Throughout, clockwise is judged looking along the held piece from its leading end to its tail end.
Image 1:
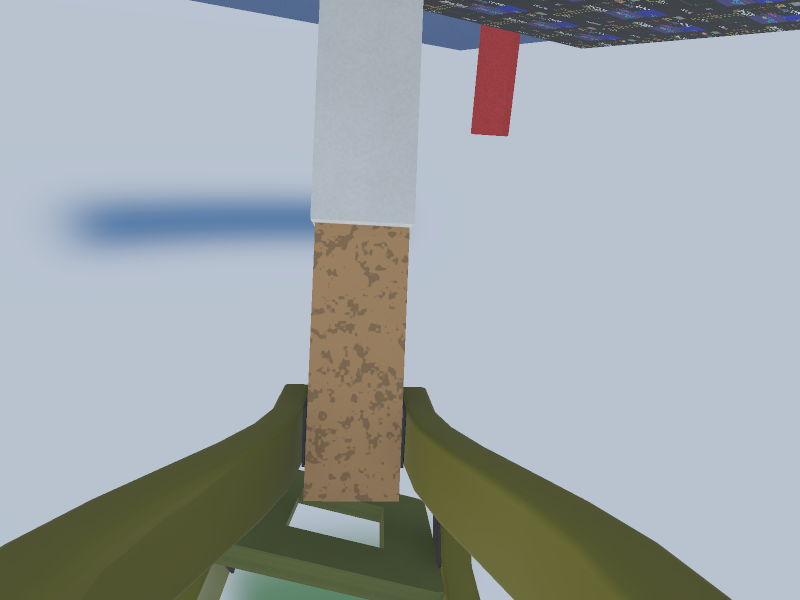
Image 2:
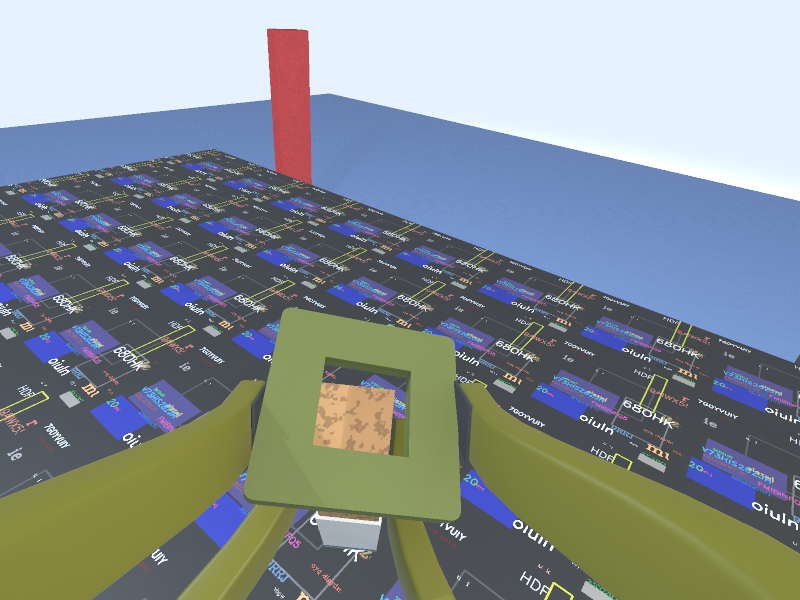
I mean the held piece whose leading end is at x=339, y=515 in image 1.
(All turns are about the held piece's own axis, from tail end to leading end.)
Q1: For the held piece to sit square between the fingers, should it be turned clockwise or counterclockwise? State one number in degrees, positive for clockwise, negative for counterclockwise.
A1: 3
